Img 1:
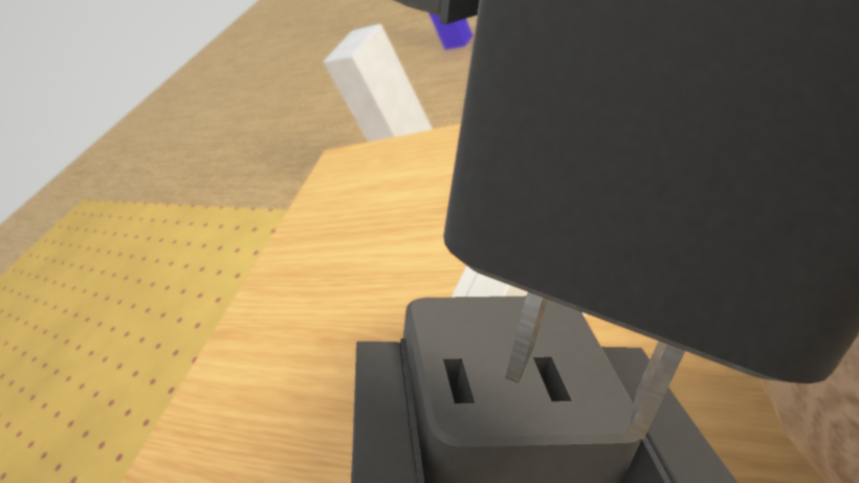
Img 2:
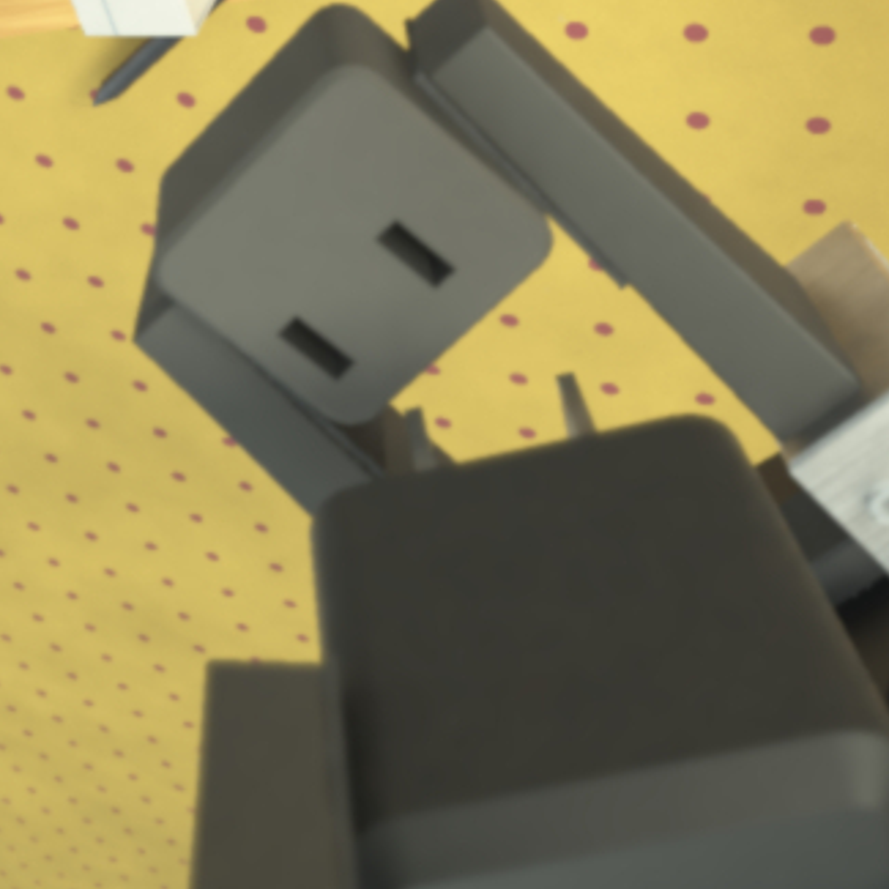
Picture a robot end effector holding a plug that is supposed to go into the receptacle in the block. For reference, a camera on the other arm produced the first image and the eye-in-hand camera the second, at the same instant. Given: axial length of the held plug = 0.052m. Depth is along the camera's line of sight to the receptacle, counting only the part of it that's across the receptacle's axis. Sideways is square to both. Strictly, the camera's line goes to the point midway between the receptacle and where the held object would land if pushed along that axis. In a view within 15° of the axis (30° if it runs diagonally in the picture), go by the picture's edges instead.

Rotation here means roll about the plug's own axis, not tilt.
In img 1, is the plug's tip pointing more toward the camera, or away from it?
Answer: Away
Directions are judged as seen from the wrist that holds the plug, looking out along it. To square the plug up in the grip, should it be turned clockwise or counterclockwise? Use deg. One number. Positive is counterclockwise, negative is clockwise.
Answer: -17
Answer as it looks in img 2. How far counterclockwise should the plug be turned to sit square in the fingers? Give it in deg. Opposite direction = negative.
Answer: -17
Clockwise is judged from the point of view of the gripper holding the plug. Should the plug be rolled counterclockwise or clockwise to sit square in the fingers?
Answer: Clockwise
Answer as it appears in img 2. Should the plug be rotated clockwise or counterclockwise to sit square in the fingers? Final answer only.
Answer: Clockwise
